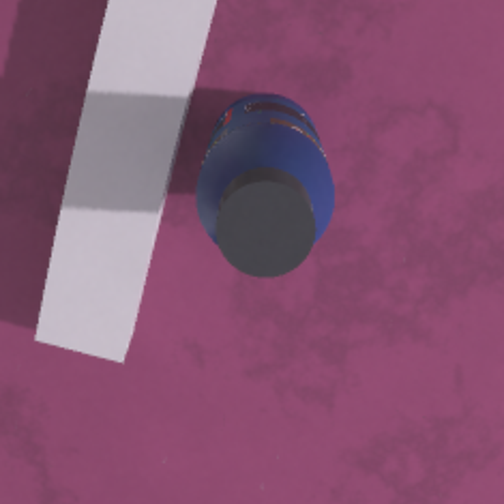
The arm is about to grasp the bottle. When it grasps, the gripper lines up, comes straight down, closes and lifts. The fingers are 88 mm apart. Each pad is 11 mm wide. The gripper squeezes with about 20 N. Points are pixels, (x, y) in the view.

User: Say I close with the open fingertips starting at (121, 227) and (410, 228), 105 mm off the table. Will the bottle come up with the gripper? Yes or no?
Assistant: Yes
